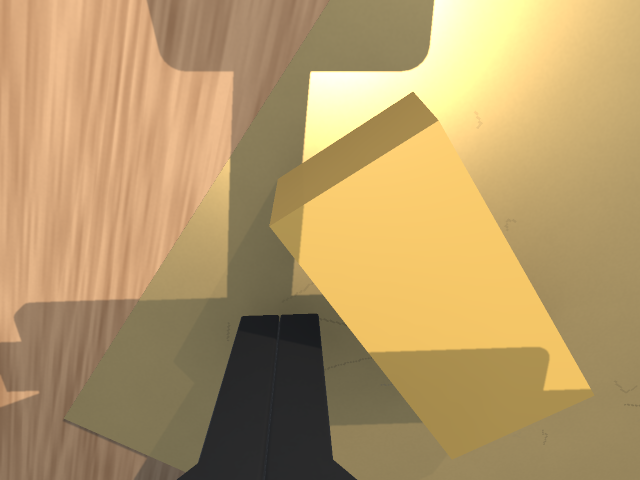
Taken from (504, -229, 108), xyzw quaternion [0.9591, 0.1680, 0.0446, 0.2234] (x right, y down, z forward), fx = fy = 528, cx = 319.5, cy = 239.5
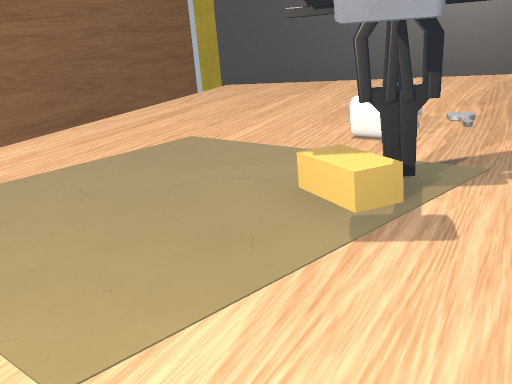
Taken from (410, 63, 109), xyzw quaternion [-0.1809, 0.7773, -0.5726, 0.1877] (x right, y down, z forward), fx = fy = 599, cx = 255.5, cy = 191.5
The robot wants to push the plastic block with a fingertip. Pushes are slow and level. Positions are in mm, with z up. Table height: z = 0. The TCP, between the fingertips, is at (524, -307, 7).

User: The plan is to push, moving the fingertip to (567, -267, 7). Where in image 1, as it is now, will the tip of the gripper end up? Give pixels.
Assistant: (522, 268)

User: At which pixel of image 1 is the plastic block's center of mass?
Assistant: (433, 285)

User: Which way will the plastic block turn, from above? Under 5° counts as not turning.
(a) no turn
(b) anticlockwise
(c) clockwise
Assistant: b
